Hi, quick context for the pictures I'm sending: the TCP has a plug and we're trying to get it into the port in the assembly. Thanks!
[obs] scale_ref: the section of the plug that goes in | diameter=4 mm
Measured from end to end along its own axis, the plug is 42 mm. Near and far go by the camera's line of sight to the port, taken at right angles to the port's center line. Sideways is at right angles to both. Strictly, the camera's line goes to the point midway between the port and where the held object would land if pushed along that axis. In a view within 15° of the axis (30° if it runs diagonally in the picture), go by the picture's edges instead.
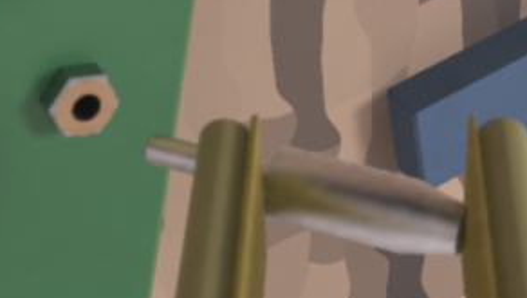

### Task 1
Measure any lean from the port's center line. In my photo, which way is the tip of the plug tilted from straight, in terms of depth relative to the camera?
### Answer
Toward the camera
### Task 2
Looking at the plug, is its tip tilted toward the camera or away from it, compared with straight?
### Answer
toward
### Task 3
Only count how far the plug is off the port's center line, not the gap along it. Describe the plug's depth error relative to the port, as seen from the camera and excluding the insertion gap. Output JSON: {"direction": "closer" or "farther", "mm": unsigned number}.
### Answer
{"direction": "closer", "mm": 4.2}
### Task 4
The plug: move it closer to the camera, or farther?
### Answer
Farther
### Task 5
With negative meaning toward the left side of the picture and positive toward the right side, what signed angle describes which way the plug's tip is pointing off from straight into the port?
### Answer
-30°
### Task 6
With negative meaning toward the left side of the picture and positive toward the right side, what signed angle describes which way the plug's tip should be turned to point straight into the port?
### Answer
+30°
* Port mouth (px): [86, 107]
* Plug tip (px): [149, 147]
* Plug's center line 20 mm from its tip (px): [292, 185]
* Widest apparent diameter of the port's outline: 32 px
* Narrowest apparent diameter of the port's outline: 26 px
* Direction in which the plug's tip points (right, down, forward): [-0.92, -0.24, 0.31]
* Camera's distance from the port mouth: 19.8 cm
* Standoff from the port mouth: 19.6 mm
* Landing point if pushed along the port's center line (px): [85, 75]
